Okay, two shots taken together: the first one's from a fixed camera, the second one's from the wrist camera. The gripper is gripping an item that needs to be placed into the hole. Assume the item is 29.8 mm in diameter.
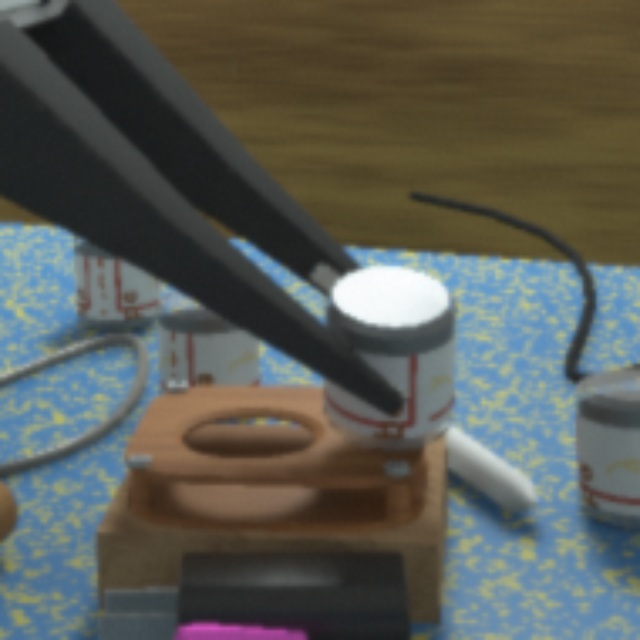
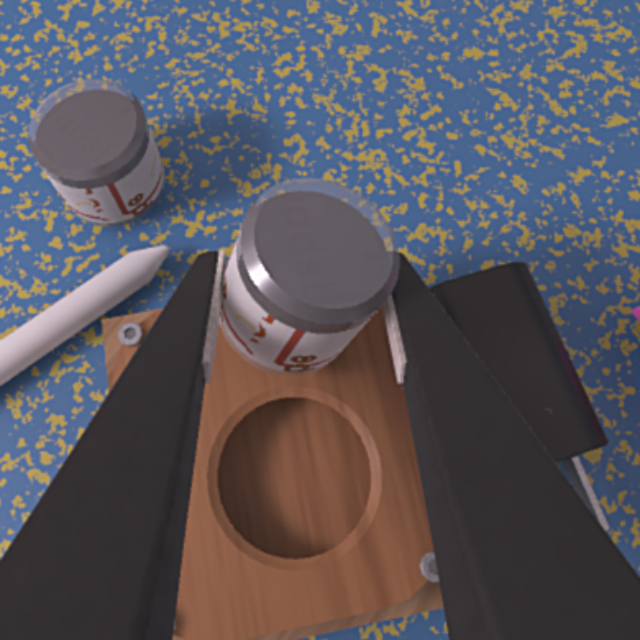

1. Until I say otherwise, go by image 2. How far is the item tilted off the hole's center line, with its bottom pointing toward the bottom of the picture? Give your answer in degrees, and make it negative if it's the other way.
7
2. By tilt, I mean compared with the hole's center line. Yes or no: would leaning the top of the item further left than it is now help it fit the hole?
yes
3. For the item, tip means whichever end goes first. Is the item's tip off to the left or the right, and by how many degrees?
The left, 14°
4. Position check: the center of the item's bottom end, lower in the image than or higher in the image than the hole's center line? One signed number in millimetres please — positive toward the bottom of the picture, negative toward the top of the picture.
-33.2
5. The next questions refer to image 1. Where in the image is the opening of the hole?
(249, 432)
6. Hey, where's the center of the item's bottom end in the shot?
(387, 419)
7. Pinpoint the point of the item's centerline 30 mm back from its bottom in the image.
(390, 306)
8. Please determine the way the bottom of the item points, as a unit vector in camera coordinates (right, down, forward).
[0.03, 0.94, 0.34]
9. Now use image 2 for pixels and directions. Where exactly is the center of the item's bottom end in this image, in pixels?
(282, 312)
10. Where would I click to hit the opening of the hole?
(294, 474)
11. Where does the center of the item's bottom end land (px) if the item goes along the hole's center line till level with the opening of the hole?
(282, 319)
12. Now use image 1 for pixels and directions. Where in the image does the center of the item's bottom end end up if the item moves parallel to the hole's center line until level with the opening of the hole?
(388, 441)
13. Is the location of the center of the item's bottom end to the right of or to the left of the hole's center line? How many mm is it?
Right, 32.5 mm
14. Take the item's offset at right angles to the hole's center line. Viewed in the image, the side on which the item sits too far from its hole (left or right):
Right
